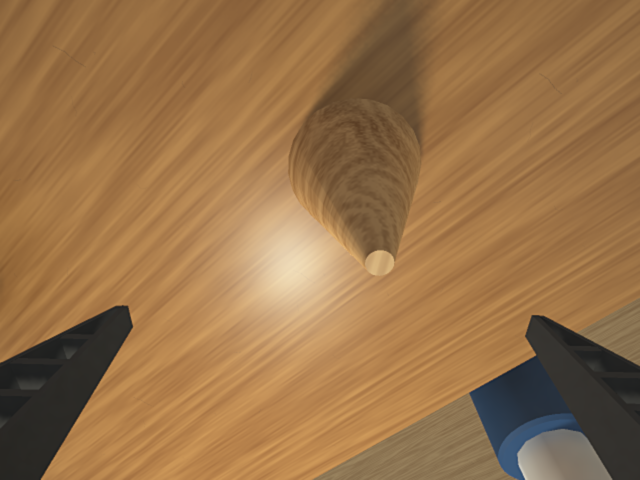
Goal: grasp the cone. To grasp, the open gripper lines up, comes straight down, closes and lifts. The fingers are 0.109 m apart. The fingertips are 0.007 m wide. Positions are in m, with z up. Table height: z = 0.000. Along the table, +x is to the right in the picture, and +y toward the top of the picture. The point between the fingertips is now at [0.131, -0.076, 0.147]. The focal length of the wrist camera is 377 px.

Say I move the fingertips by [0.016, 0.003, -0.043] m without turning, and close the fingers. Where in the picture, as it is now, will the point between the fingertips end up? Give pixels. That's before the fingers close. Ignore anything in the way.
[372, 242]

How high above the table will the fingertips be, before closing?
0.104 m

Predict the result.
It's held firmly, and lifts cleanly.

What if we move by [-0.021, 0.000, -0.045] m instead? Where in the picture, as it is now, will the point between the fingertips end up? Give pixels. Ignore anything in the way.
[272, 246]

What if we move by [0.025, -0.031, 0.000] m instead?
[409, 402]

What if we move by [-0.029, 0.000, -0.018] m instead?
[238, 284]
